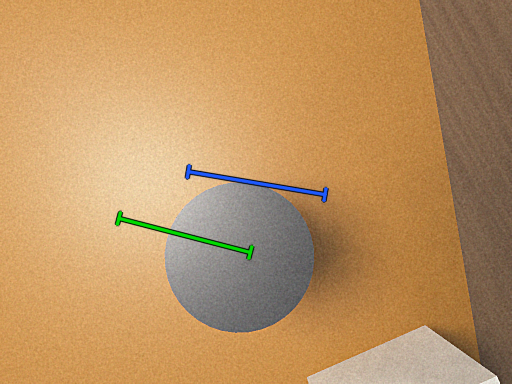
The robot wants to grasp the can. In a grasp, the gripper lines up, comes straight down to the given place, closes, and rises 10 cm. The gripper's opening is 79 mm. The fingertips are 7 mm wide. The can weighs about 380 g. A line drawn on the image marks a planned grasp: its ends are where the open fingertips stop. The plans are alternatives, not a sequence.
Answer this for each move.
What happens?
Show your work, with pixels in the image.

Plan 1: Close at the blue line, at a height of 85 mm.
Open fingertips: (188, 171) and (324, 194)
Way in: clear.
The fingers overlap it by 25 mm from their tips.
They meet a corner or a slope.
That's too steep for friction to hold.
Answer: It slips out as the fingers close.

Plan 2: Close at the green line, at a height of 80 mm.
Open fingertips: (118, 218) and (250, 252)
Way in: a finger hits the can at (259, 257).
Answer: A finger hits the can on the way in.
